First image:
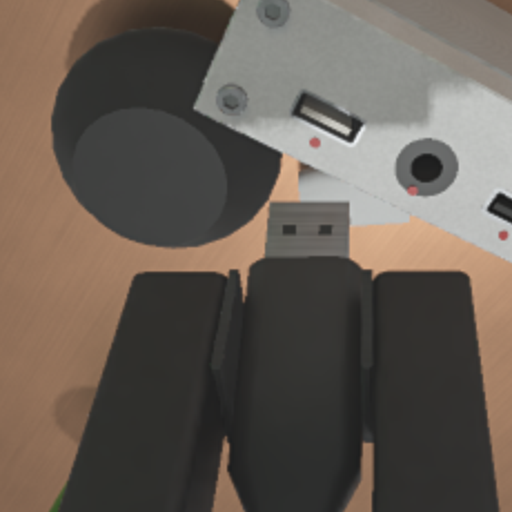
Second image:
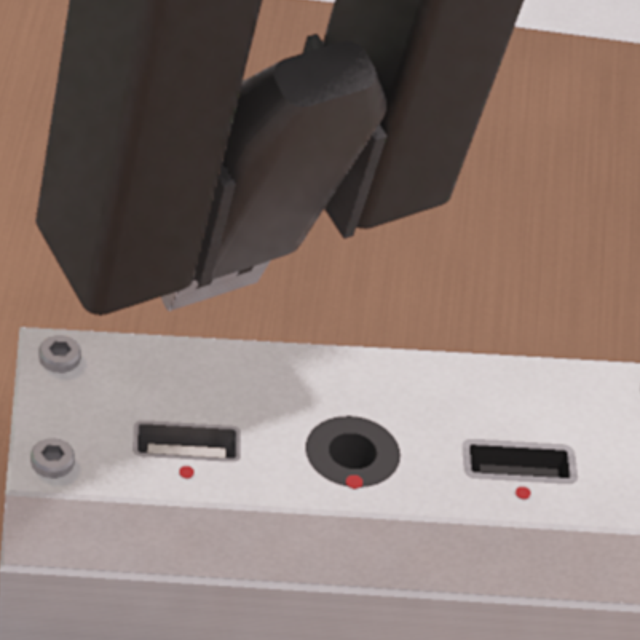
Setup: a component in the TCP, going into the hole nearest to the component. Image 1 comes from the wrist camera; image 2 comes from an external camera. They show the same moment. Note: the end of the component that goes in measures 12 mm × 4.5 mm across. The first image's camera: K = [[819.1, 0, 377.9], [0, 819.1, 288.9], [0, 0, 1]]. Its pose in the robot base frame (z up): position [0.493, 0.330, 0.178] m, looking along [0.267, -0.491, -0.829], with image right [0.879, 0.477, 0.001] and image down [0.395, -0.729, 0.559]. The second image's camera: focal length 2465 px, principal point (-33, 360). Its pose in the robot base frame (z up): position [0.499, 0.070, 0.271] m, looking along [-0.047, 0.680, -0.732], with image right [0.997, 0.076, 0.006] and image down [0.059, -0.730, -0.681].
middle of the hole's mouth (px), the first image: (327, 118)
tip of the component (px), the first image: (310, 209)
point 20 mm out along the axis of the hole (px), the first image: (321, 166)
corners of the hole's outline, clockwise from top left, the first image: (302, 91), (364, 122), (352, 144), (290, 114)
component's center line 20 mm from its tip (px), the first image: (303, 321)
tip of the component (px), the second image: (204, 280)
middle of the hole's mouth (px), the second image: (187, 441)
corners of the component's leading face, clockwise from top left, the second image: (151, 279), (242, 249), (258, 282), (166, 312)
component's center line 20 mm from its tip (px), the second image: (249, 203)
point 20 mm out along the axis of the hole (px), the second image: (198, 331)
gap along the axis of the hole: 31 mm
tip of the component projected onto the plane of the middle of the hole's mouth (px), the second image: (186, 455)
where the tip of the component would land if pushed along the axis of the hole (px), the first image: (321, 128)
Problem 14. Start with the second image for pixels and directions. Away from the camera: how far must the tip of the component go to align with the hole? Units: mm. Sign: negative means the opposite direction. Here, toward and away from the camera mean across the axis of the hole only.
+2
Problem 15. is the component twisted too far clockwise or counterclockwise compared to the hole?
counterclockwise
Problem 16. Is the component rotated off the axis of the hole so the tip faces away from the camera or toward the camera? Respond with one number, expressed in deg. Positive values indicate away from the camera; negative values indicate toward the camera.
+18
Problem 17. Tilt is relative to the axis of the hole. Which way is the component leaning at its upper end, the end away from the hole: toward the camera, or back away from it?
Toward the camera
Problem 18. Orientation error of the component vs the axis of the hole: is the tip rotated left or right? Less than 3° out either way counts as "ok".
left
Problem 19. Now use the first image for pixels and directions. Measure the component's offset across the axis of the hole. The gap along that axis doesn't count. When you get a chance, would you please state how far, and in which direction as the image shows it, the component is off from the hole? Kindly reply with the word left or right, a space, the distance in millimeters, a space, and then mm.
left 1 mm
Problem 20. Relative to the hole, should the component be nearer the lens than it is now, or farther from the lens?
Nearer
